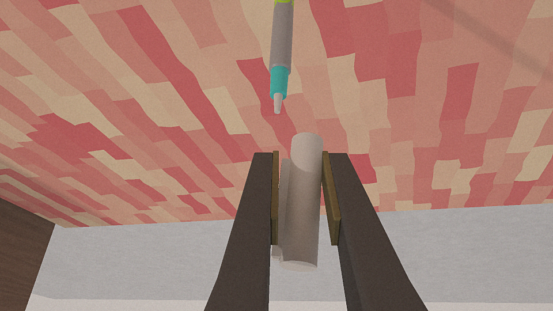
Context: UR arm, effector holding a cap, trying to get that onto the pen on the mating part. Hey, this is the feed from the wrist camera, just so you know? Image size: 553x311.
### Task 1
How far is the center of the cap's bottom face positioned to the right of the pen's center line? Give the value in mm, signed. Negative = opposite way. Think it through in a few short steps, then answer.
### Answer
Leading end at [307, 140], pen at [277, 112]
Gap along the axis ≈ 10.8 mm
Pushed straight on, it lands at [307, 111]
Its miss has a component of 30.7 px to the right
Scale that way ≈ 3.17 px/mm
Offset = 30.7 / 3.17 = 9.7 mm
So: +9.7
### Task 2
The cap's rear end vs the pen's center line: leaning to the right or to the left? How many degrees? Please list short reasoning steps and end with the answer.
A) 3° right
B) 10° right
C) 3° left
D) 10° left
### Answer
Leading end at [307, 140]
30 mm back along its center line: [300, 236]
If it were straight, that would be at [306, 237]
The difference has a component of 5.9 px to the left
At about 3.84 px/mm, that's 5.9 / 3.84 = 1.5 mm
Its rear end leans asin(1.5 / 30) = 3° that way, so its leading end points to the right
So: C
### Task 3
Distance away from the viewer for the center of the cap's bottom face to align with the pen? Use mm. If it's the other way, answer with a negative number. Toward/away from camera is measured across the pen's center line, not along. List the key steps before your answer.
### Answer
Leading end at [307, 140], pen at [277, 112]
Gap along the axis ≈ 10.8 mm
Pushed straight on, it lands at [307, 111]
Its miss has a component of 1.9 px toward the viewer
Scale that way ≈ 1.88 px/mm
Offset = 1.9 / 1.88 = 1.0 mm
So: +1.0
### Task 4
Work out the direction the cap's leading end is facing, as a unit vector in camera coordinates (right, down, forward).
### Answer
[0.11, -0.85, 0.52]
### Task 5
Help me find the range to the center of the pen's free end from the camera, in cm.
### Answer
12.5 cm
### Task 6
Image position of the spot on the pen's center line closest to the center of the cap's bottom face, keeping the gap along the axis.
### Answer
[275, 141]
